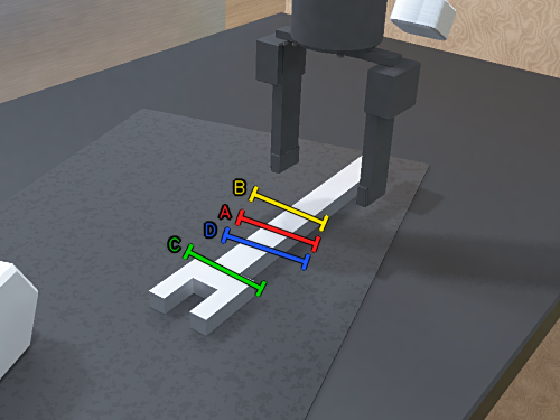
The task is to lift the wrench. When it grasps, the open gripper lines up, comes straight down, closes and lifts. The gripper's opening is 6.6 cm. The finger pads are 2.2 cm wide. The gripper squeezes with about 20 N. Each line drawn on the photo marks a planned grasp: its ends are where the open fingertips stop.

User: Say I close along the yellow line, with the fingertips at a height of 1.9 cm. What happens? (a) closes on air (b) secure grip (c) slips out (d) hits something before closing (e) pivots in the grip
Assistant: a
